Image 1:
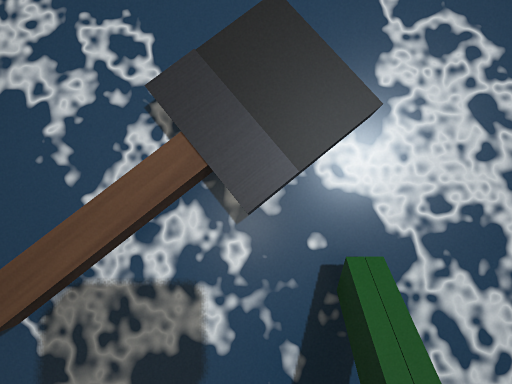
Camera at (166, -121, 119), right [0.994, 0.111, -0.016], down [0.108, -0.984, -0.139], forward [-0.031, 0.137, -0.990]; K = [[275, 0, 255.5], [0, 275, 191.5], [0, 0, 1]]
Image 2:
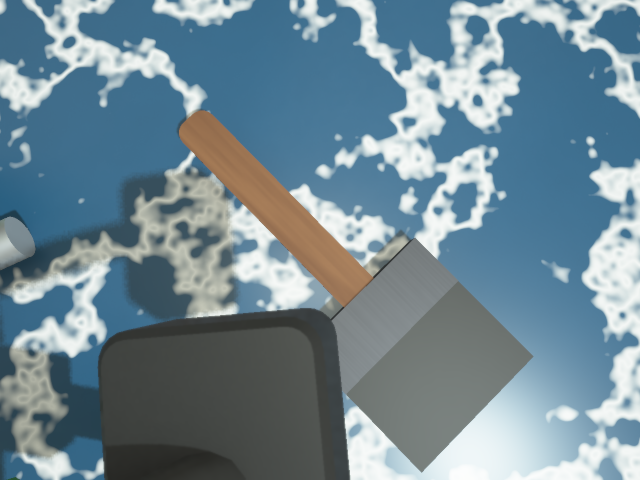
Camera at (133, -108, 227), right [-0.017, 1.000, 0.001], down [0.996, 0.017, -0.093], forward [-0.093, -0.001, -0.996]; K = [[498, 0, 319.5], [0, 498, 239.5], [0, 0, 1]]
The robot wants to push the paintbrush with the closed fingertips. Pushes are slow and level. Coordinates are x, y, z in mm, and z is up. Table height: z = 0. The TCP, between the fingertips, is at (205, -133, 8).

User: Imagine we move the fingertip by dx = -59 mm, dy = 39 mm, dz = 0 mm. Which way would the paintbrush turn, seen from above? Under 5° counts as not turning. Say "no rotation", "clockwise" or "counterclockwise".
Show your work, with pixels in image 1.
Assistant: The push goes from (358, 273) to (221, 159).
In image 1, it goes mostly left.
The center of mass is at (208, 143).
The push's line passes through the center of mass.
Pushing left, through the center of mass, slides it with almost no turn.
Answer: no rotation

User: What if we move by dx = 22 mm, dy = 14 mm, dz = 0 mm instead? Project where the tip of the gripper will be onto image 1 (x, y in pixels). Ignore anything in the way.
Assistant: (415, 243)
